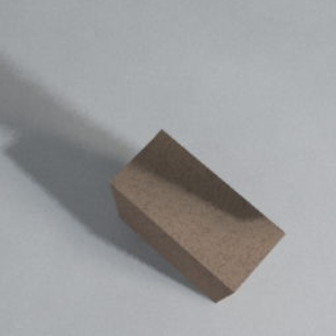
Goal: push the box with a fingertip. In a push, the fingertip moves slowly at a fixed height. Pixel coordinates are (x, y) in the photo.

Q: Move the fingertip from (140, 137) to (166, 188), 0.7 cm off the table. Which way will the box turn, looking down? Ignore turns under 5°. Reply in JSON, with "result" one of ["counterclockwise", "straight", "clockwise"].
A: {"result": "straight"}
